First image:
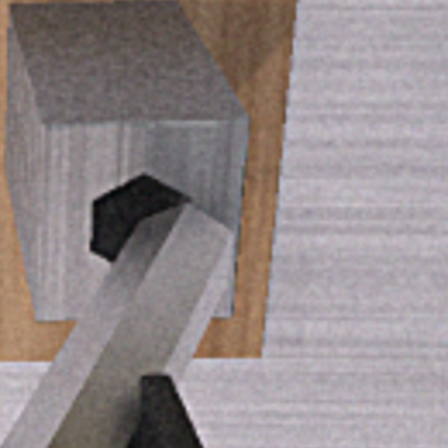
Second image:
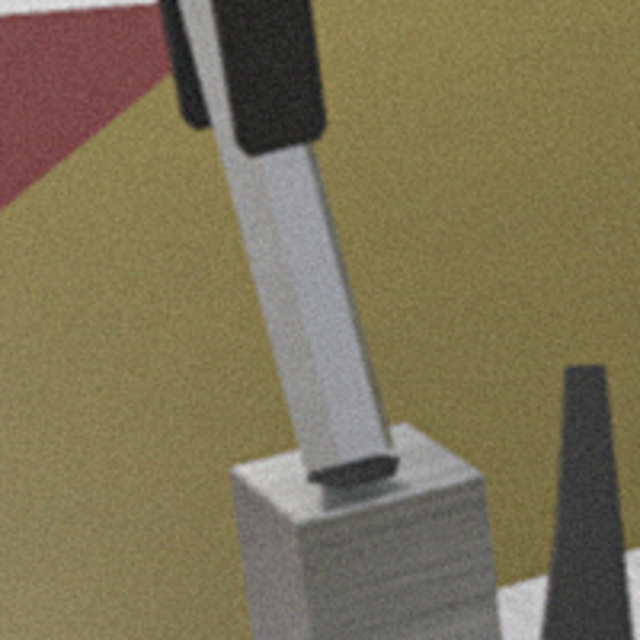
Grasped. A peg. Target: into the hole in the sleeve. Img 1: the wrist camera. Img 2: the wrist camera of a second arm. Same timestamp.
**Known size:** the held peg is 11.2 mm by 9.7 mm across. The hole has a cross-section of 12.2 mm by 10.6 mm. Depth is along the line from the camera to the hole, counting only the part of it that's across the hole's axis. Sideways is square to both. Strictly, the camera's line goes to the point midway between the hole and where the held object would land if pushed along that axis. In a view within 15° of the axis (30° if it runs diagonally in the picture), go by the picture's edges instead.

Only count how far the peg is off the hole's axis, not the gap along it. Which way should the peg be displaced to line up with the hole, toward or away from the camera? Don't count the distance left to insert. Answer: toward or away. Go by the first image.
toward
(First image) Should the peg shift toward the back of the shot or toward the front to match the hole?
Toward the front
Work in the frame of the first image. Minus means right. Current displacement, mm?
-3 mm
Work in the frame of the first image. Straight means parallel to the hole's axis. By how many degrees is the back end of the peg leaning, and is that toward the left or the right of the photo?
20°, toward the left.
